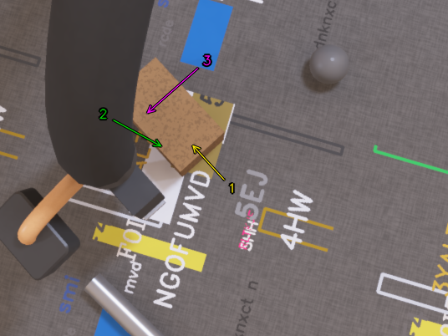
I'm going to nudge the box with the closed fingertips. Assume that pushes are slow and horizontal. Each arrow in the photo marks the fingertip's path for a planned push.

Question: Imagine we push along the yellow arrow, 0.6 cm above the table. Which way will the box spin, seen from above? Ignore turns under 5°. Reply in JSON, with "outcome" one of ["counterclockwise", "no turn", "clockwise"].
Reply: {"outcome": "no turn"}
